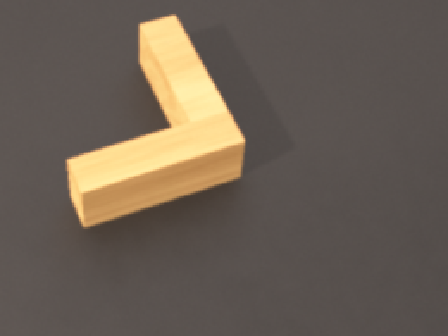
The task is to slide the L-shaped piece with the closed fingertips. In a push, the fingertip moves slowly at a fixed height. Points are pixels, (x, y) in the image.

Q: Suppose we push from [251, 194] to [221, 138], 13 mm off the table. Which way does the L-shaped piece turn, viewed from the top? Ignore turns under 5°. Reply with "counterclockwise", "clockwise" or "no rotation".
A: counterclockwise
